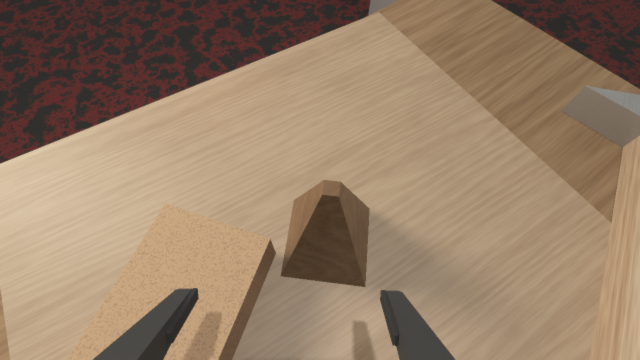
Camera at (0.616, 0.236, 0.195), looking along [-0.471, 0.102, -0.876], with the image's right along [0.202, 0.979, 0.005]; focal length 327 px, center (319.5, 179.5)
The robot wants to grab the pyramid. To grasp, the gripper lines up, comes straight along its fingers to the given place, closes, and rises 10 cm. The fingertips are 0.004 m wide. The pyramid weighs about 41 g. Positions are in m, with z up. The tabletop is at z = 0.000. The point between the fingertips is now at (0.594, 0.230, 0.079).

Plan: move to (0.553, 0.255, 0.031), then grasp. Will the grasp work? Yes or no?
Yes

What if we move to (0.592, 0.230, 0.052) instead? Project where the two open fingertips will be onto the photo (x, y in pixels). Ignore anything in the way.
(218, 299) and (368, 300)

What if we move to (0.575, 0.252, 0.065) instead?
(262, 239) and (412, 241)

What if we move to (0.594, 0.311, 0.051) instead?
(404, 265) and (545, 267)

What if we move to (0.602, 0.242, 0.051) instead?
(250, 318) and (402, 319)

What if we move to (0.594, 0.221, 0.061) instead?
(190, 305) and (350, 307)

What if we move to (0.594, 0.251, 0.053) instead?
(269, 293) and (417, 294)

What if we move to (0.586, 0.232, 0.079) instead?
(204, 266) and (379, 268)

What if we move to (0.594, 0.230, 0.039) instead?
(226, 308) and (365, 310)
